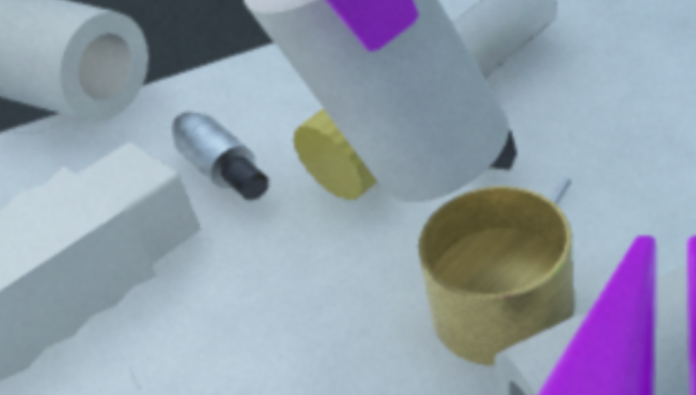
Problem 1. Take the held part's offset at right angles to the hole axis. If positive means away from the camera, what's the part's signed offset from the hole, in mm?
+17.6 mm

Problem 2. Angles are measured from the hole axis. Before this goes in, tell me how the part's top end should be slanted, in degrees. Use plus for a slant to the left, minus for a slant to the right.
-20°

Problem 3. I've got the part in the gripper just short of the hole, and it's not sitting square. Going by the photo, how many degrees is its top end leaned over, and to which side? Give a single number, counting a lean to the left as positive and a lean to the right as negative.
20°

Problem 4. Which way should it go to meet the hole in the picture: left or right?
Right

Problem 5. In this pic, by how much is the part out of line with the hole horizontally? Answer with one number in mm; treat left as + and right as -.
+9.8 mm

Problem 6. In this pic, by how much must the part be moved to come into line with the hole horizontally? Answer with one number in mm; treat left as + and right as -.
-9.8 mm
